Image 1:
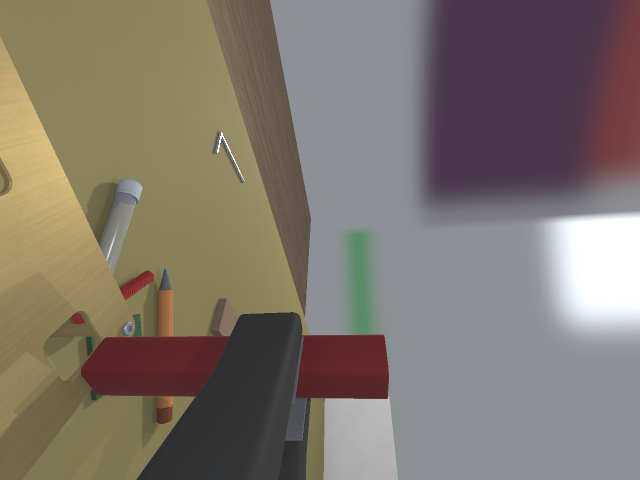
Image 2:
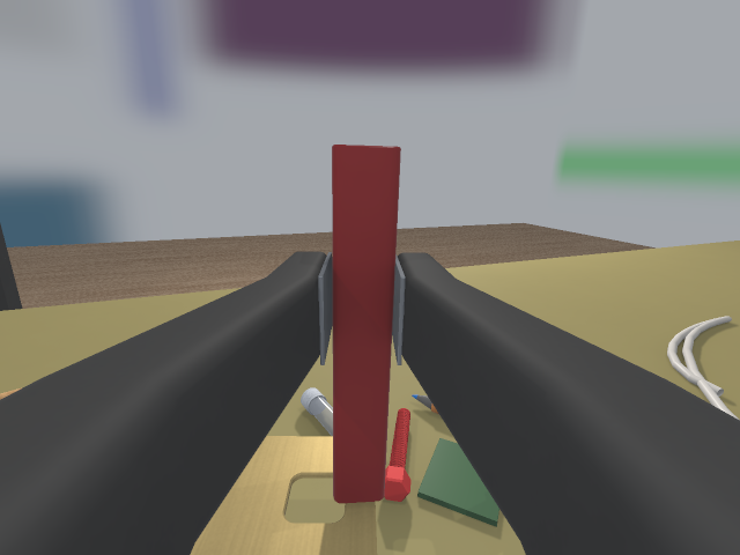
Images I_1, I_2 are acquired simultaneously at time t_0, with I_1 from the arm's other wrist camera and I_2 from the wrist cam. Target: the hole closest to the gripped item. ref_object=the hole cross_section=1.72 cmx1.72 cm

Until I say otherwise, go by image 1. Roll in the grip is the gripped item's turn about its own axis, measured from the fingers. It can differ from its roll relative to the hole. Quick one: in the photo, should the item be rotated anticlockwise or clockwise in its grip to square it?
It should be rotated clockwise in its grip.
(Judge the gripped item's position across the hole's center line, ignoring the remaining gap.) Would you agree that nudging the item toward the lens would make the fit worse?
No
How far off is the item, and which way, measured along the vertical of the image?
6.5 mm toward the bottom
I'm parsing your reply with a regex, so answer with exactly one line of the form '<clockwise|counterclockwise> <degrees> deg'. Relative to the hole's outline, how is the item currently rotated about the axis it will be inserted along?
counterclockwise 5 deg
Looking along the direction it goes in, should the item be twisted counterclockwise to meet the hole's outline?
No.
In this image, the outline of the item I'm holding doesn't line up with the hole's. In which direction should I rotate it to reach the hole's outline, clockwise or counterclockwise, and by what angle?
Clockwise, 5°.
